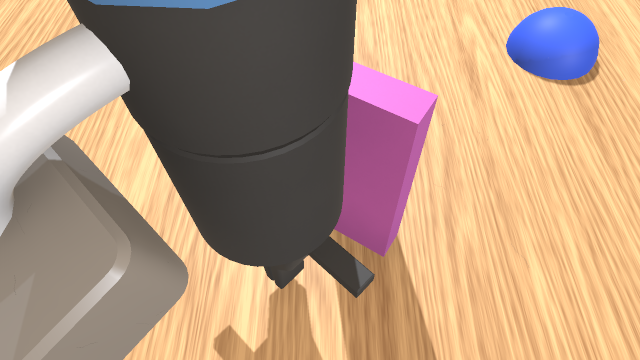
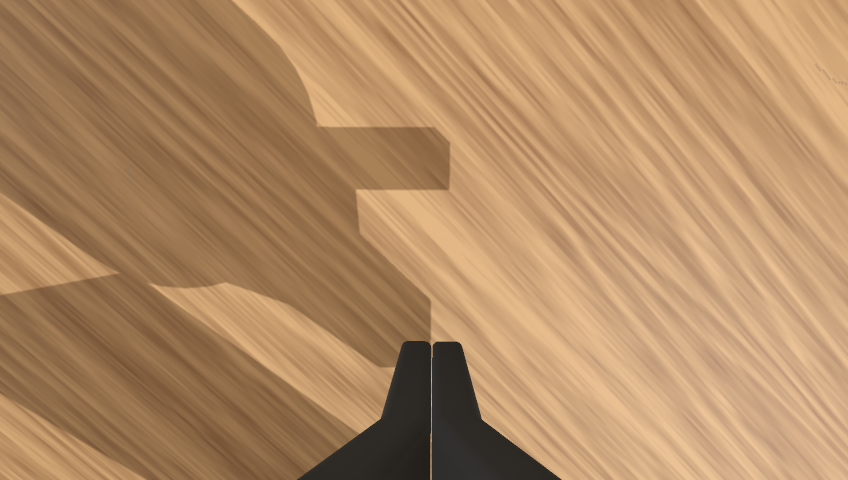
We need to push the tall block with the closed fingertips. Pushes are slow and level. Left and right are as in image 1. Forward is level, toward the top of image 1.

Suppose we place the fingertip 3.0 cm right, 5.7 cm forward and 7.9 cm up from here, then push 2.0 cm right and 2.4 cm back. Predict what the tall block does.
It starts to tip over.

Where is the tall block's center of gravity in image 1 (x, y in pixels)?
[369, 175]
